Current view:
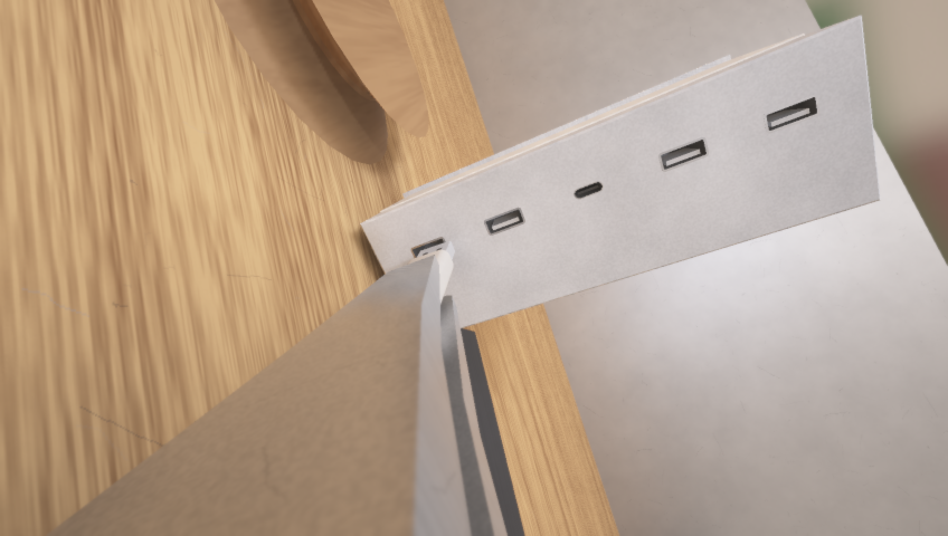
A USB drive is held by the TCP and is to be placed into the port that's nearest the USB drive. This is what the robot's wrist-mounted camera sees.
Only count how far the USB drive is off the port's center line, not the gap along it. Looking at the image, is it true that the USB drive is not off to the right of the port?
No

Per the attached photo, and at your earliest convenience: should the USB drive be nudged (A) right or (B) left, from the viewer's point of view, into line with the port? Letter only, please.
B

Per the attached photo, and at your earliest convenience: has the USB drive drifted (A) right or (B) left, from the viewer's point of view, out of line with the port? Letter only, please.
A
